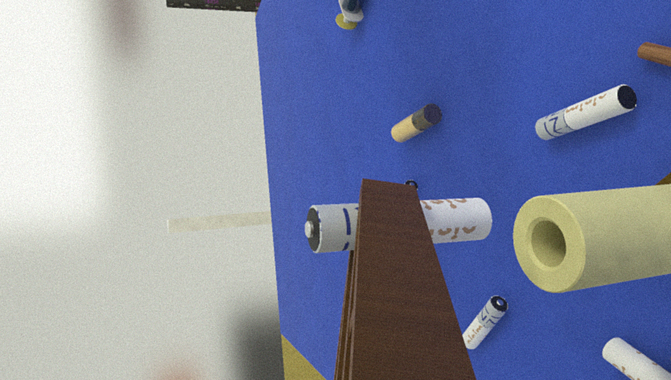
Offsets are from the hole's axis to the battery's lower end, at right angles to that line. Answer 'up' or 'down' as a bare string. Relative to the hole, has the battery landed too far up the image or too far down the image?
up

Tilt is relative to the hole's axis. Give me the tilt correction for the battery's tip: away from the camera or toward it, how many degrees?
Toward the camera, 2°

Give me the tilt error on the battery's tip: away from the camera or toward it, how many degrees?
Away from the camera, 2°

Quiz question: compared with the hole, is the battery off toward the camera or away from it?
Away from it

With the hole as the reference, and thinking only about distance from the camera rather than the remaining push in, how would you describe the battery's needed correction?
Closer to the camera

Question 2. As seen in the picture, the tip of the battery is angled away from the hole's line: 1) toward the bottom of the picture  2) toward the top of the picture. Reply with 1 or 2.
1
